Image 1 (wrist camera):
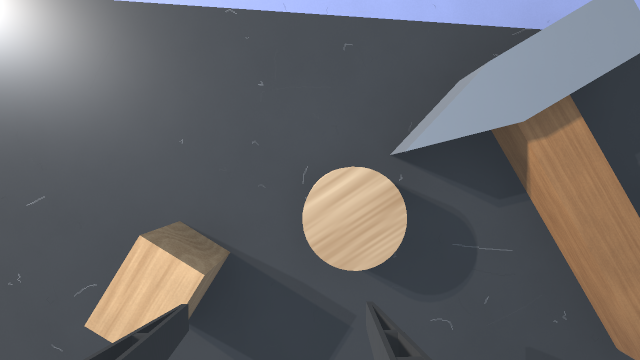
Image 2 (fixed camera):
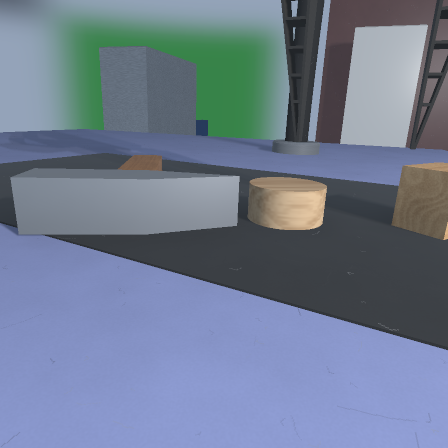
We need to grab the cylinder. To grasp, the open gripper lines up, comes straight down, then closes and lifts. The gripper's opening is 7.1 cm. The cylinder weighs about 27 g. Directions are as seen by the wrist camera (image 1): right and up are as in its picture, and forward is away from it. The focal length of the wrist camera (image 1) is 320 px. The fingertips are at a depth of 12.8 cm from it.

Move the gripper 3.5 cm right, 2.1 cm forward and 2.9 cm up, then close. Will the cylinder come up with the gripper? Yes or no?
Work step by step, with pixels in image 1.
Open fingertips: (281, 235) and (434, 233)
Their height above the table: 2.7 cm
Way in: clear.
Between the pads: nothing. They close 0.3 cm short of it.
Answer: No

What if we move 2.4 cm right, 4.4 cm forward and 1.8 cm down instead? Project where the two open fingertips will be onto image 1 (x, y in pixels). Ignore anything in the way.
(266, 315) and (398, 314)

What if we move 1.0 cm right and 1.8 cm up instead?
(213, 271) and (390, 268)

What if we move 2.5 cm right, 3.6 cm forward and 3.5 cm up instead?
(266, 218) and (404, 216)

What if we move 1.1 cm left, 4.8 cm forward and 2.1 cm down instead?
(205, 317) and (334, 316)
